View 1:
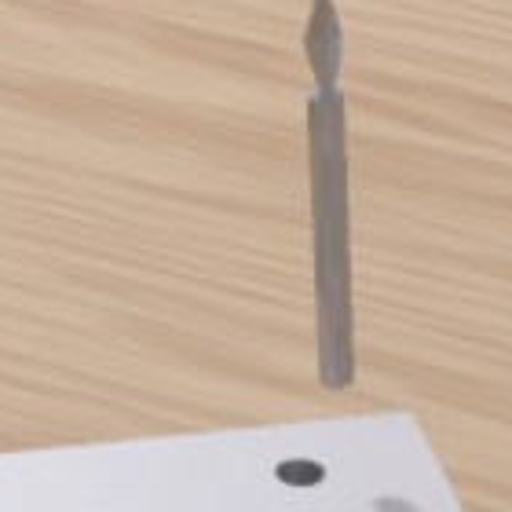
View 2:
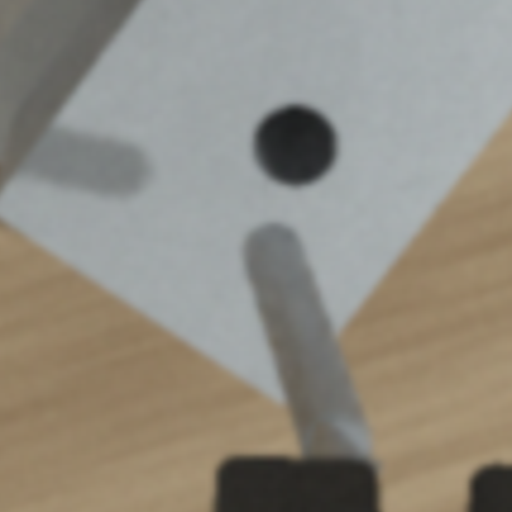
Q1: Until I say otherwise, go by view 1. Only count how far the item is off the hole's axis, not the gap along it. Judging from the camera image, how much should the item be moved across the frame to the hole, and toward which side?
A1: 2.8 mm toward the left

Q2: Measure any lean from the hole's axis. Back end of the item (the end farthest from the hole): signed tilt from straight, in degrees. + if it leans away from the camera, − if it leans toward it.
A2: 4°

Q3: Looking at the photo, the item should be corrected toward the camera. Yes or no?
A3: Yes

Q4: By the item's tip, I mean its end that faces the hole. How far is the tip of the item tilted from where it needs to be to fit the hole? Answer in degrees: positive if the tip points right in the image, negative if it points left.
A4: +5°

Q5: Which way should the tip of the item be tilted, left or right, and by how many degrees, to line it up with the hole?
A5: Left, 5 degrees

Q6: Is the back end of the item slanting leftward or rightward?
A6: It slants leftward.
